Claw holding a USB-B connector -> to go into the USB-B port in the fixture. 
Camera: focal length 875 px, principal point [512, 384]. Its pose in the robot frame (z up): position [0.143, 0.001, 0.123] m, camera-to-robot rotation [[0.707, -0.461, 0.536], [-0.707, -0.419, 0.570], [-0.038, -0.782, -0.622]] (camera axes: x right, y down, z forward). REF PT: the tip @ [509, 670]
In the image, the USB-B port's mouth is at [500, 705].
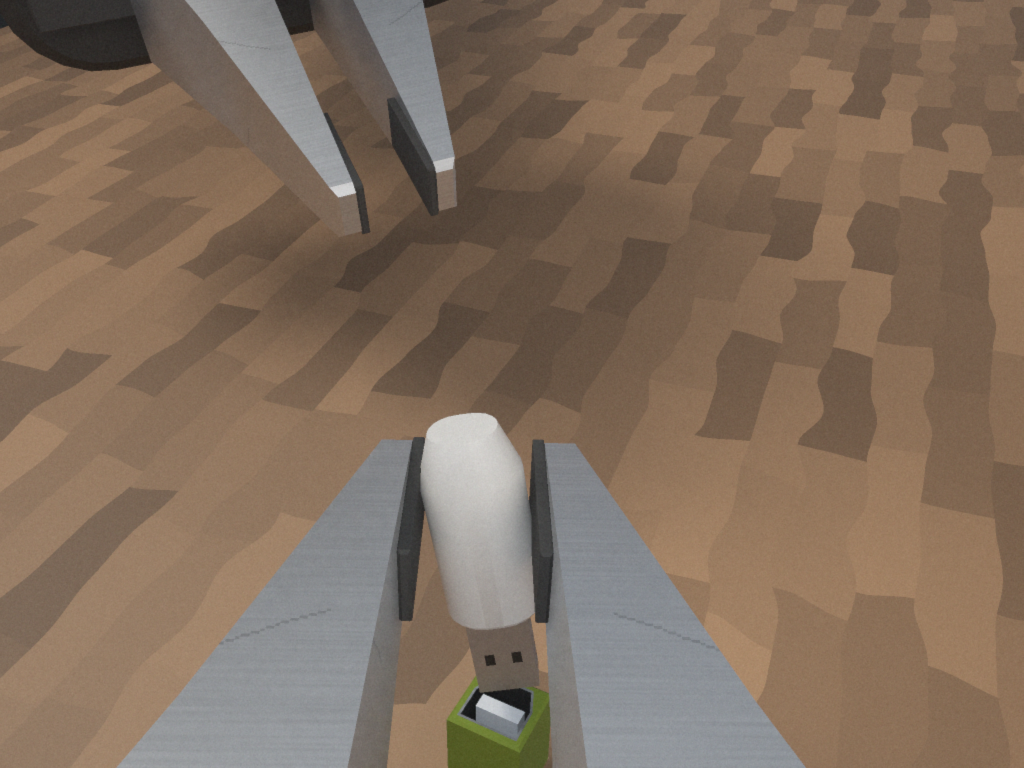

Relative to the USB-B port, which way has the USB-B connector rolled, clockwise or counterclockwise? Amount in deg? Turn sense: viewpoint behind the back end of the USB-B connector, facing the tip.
Counterclockwise, 27 degrees

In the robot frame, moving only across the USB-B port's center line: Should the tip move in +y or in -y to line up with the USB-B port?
-y

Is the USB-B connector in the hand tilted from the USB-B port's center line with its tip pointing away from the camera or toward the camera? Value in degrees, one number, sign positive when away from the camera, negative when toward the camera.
-5

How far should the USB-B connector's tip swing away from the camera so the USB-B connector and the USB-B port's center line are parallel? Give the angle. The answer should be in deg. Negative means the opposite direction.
5

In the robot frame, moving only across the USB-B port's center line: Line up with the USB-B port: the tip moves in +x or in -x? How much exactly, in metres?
-x, 0.003 m

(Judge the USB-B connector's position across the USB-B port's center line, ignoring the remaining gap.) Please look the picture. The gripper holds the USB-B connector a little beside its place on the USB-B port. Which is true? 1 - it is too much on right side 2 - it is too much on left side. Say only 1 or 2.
1

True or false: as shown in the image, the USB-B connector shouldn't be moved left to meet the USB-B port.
False

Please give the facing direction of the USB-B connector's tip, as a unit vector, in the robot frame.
[-0.07, -0.22, -0.97]

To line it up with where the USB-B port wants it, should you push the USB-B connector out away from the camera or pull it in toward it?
Pull in

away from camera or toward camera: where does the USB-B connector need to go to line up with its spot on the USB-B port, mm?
toward camera, 3 mm

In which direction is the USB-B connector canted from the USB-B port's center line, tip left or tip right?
Right

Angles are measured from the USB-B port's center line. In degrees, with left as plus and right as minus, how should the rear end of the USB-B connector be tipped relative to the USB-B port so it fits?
-10°

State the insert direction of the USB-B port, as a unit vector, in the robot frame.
[-0.13, -0.04, -0.99]
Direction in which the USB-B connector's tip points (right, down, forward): [0.14, 0.88, 0.45]
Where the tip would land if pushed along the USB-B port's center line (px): [509, 688]
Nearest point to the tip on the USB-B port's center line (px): [500, 686]
